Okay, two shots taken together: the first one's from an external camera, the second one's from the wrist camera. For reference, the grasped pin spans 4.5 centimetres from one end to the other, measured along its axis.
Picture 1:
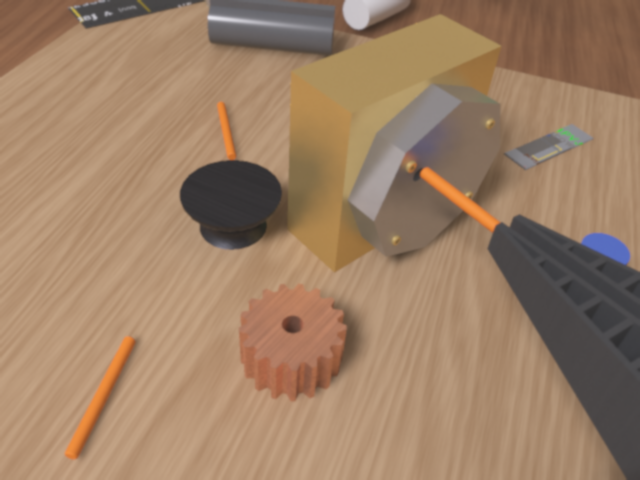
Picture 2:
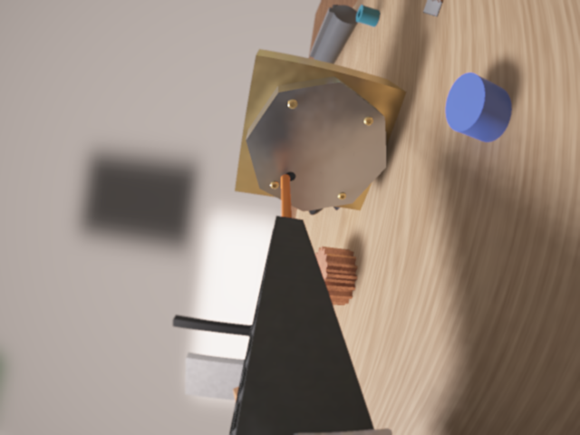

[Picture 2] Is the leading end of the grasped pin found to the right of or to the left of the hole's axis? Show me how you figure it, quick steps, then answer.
Tip at (285, 177), hole at (290, 176)
Gap along the axis ≈ 2.0 mm
Pushed straight in, it lands at (285, 175)
Its miss has a component of 5.0 px to the left
Scale that way ≈ 2.0 px/mm
Offset = 5.0 / 2.0 = 2.5 mm
Answer: Left
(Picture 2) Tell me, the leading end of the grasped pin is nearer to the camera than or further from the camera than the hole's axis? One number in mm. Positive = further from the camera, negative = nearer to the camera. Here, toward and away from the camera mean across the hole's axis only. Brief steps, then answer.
Picture 2: tip at (285, 177), hole at (290, 176)
Picture 1: tip at (424, 171), hole at (418, 174)
Let g be the gap along the axis, d the offset away from picture 2's camera, and s the offset to the right in picture 2
s ≈ -2.5 mm
In picture 2 it looks 0.3 mm out along the axis: 0.5 g + 0.87 d + 0.01 s = 0.3
In picture 1 it looks 1.0 mm out along the axis: 0.89 g - 0.23 d + 0.4 s = 1.0
Solving: g = 2.0 mm, d = -0.8 mm
Answer: -0.8
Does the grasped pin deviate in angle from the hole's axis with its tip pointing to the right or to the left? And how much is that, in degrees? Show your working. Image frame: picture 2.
Tip at (285, 177)
20 mm back along its center line: (286, 202)
If it were straight, that would be at (286, 200)
The difference has a component of 0.7 px to the left
At about 2.27 px/mm, that's 0.7 / 2.27 = 0.3 mm
Its tail end leans asin(0.3 / 20) = 1° that way, so its tip points to the right
Answer: 1 degree right
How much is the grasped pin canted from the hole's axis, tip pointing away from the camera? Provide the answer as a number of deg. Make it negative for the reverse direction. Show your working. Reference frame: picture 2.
If it were straight, the grasped pin would be seen about 30° from end-on
It's seen about 33° from end-on
Its tail end leans 33 - 30 = 3° further from the camera, so its tip points nearer to the camera
Answer: -3
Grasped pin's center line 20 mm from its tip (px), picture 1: (465, 203)
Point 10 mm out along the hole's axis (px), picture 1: (439, 189)
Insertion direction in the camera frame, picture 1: [-0.65, -0.57, 0.51]
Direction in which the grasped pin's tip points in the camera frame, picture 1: [-0.61, -0.59, 0.53]
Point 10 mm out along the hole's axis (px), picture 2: (291, 186)
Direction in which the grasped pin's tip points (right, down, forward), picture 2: [-0.03, -0.66, 0.75]
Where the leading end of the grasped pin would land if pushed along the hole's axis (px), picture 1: (419, 169)
